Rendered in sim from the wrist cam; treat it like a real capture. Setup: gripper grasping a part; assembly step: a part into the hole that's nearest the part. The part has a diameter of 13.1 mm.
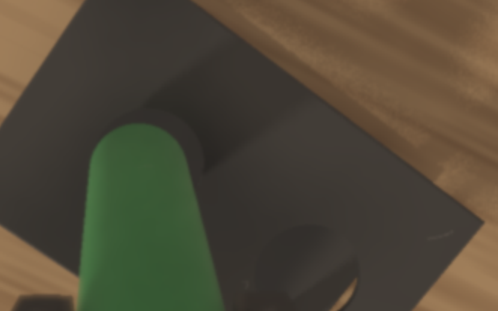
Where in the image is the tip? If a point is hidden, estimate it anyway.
(138, 169)
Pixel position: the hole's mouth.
(148, 164)
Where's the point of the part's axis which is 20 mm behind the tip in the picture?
(142, 213)
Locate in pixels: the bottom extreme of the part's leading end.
(139, 208)
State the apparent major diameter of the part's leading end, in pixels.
82
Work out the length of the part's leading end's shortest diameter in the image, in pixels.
79
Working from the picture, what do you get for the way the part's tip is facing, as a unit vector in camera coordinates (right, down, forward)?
[-0.06, -0.37, 0.93]
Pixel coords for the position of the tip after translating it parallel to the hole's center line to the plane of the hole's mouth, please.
(138, 164)
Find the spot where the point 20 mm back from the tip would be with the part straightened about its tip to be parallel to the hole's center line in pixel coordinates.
(135, 202)
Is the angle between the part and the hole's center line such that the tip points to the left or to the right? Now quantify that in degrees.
2 deg left
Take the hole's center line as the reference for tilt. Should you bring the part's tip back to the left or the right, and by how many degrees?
The right, 2°
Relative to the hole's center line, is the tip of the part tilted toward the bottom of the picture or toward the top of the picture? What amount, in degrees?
4 deg up
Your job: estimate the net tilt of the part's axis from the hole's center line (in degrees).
5
